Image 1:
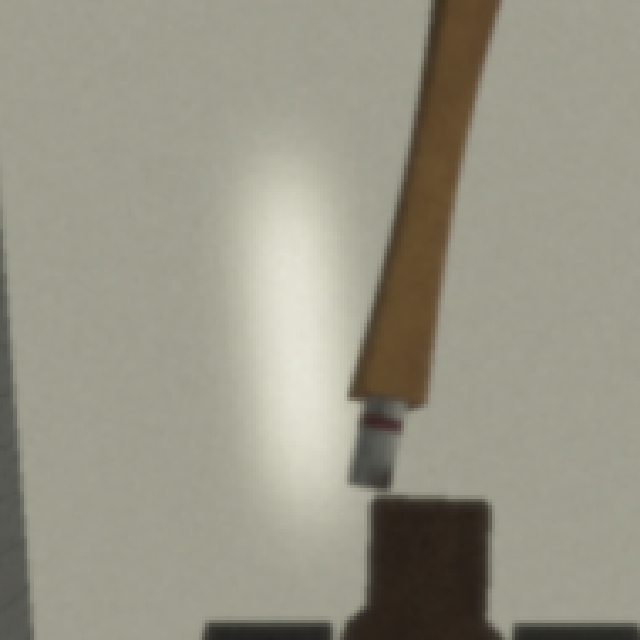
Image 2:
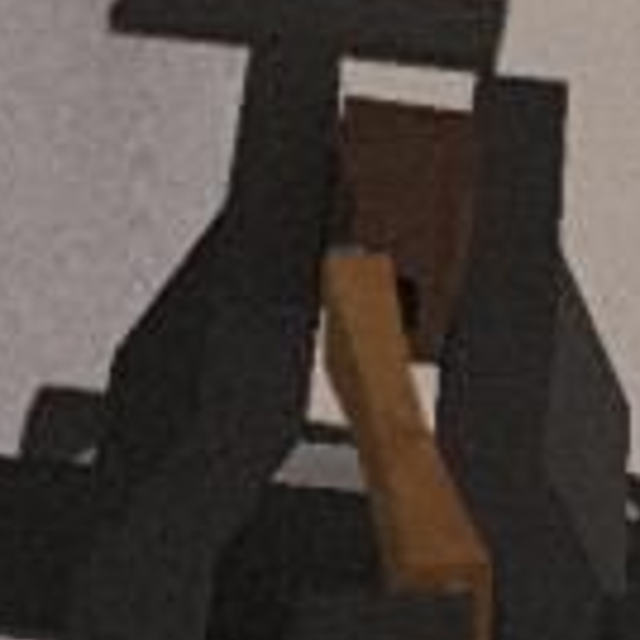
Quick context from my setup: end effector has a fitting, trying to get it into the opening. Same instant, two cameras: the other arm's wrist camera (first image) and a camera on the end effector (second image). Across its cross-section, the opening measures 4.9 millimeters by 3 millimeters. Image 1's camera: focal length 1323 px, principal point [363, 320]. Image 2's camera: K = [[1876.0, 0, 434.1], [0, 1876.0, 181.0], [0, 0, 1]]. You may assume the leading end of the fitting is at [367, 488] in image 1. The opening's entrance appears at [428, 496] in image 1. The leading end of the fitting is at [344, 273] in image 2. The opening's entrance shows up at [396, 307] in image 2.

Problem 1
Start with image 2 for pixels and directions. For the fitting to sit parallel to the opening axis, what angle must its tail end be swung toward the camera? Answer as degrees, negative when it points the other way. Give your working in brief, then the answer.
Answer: If it were straight, the fitting would be seen about 29° from end-on
It's seen about 29° from end-on
Its tail end leans 29 - 29 = 0°
Answer: 0
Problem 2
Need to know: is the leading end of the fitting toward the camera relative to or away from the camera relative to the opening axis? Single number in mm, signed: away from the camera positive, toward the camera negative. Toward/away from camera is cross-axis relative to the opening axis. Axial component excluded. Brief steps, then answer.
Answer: Image 2: leading end at [344, 273], opening at [396, 307]
Image 1: leading end at [367, 488], opening at [428, 496]
Let g be the gap along the axis, d the offset away from image 2's camera, and s the offset to the right in image 2
s ≈ -3.7 mm
In image 2 it looks -2.3 mm out along the axis: 0.49 g + 0.87 d + 0.02 s = -2.3
In image 1 it looks 0.4 mm out along the axis: 1.0 g = 0.4
Solving: g = 0.4 mm, d = -2.8 mm
Answer: -2.8
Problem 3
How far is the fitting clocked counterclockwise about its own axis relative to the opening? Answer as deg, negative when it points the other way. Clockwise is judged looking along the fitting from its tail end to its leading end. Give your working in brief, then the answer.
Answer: Across its leading end, its midline runs from [325, 274] to [363, 272]
Matched to the opening, that would run from [325, 272] to [363, 274]
So it's rolled about 8° counterclockwise
Answer: +8
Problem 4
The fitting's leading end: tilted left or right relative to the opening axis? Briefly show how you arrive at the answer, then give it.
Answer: Leading end at [344, 273]
30 mm back along its center line: [417, 530]
If it were straight, that would be at [329, 536]
The difference has a component of 87.6 px right
At about 18.24 px/mm, that's 87.6 / 18.24 = 4.8 mm
Its tail end leans asin(4.8 / 30) = 9° that way, so its leading end points left
Answer: left
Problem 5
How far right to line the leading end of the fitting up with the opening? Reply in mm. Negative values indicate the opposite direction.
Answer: +3.7
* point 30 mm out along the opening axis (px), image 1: [444, 48]
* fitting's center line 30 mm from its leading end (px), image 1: [453, 63]
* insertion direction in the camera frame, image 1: [-0.04, 0.99, -0.13]
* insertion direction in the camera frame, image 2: [-0.02, -0.43, 0.90]
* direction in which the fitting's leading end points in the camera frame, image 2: [-0.18, -0.43, 0.89]
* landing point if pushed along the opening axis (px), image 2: [344, 270]
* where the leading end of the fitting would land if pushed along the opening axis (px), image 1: [367, 494]
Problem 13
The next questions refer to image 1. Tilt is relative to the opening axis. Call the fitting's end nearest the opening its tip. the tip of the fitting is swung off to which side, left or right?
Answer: left
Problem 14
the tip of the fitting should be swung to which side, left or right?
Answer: right
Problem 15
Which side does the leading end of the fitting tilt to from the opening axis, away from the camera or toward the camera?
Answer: toward
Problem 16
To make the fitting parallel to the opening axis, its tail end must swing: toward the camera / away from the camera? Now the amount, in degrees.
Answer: toward, 2 degrees
